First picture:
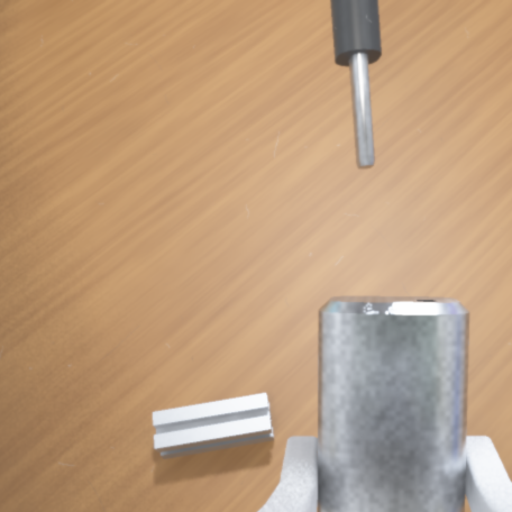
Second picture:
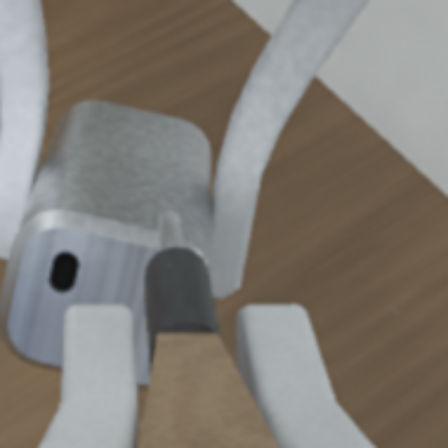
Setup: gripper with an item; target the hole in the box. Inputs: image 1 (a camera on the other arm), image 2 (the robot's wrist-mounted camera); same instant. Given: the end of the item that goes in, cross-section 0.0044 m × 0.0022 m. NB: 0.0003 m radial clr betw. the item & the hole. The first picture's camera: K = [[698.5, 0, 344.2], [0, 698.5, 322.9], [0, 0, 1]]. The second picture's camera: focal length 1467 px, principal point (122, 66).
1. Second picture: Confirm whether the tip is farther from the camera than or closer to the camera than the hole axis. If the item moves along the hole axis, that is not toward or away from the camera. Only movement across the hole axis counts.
closer

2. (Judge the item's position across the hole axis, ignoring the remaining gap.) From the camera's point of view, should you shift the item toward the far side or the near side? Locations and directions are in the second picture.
The far side

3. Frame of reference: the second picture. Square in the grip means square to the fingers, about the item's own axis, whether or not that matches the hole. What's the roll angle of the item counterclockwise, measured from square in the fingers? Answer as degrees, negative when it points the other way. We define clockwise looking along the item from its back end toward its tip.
0

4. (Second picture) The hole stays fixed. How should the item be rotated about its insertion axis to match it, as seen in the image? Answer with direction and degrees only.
clockwise 12 degrees

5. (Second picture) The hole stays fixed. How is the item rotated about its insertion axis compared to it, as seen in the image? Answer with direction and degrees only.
counterclockwise 12 degrees

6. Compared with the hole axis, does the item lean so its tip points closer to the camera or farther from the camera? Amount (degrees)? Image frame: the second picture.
closer, 1°

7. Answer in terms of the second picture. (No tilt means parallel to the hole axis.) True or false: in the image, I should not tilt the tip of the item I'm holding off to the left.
True
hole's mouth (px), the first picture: (426, 300)
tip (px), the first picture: (365, 167)
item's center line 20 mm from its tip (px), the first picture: (355, 21)
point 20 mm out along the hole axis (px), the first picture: (429, 177)
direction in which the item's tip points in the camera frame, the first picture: [0.07, 0.99, 0.08]
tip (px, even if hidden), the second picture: (168, 227)
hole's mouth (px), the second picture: (64, 272)
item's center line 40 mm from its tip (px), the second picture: (193, 415)
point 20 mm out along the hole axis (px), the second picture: (45, 341)
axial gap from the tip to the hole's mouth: 20 mm
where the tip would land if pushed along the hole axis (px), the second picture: (173, 170)
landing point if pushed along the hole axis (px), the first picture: (364, 306)

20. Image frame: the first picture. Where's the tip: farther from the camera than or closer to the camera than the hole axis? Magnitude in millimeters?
closer, 16 mm

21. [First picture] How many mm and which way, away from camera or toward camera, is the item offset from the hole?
16 mm toward the camera.
